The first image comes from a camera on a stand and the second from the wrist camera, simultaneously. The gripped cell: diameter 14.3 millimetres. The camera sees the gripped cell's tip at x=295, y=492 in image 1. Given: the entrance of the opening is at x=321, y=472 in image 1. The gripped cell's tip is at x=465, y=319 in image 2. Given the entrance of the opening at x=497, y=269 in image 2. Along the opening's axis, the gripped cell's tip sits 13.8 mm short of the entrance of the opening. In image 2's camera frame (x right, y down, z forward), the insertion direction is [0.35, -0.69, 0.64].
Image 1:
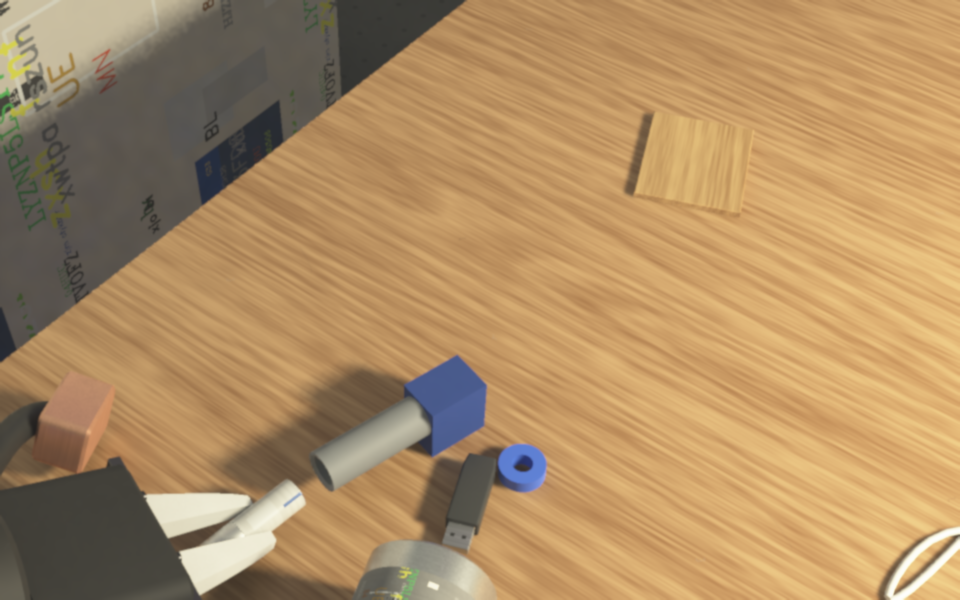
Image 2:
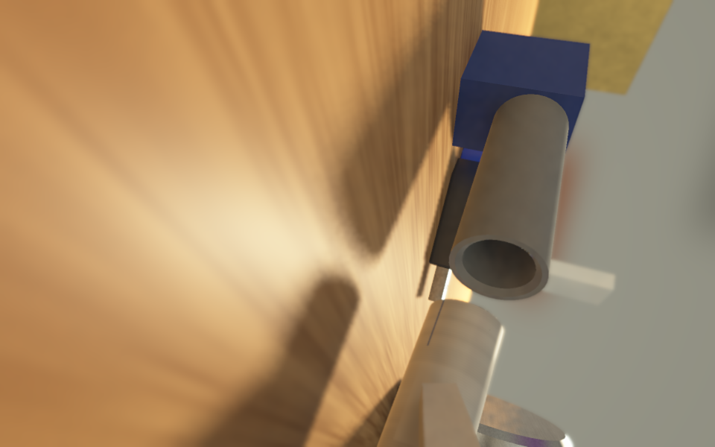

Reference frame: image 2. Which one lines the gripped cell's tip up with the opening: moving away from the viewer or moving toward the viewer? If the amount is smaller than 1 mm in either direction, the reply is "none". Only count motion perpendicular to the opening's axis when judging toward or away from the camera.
none
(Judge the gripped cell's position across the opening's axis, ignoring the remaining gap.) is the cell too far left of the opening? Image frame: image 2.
yes
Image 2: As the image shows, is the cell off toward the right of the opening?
No
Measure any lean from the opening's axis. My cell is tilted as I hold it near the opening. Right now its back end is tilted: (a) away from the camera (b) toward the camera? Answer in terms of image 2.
a
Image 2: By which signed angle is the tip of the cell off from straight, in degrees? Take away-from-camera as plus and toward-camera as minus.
-7°
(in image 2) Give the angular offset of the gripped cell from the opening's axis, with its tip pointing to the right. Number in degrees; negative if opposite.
3
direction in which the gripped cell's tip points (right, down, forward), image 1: [0.71, -0.53, 0.45]
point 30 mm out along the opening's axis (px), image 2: x=466, y=404
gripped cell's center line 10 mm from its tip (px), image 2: x=450, y=366
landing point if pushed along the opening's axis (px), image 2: x=479, y=265
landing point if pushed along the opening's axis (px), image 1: x=321, y=476
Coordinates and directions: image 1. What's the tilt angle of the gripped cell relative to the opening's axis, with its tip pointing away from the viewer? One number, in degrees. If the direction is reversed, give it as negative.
1
